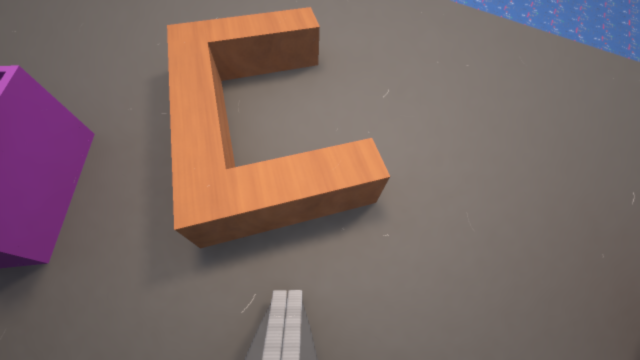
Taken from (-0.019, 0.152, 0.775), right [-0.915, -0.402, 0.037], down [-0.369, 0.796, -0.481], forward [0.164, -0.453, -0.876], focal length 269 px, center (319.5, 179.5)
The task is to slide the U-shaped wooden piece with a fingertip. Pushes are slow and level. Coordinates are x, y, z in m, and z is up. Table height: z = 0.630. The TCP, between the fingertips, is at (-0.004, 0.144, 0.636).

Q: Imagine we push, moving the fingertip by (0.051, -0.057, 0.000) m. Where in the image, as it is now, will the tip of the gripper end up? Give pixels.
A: (255, 164)

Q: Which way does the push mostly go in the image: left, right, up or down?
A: up

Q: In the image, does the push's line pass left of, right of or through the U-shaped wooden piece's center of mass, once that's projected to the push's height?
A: Through it

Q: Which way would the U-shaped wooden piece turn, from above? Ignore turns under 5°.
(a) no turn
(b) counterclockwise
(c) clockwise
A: a

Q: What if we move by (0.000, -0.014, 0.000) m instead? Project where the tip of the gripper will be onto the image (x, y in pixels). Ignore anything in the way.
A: (301, 266)

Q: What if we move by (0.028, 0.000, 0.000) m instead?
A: (237, 270)
